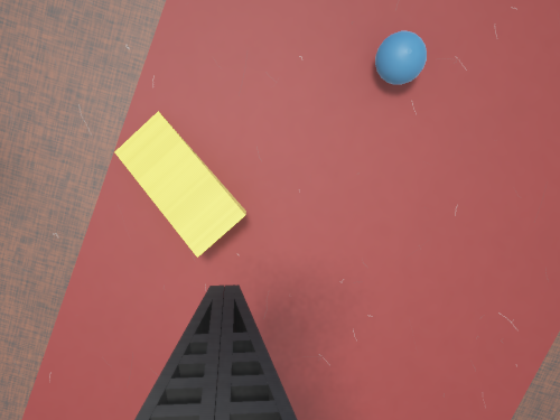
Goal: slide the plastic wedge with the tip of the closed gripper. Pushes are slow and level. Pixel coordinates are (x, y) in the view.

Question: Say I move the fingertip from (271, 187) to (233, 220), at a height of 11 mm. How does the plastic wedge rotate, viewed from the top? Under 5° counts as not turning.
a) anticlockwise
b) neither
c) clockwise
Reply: c
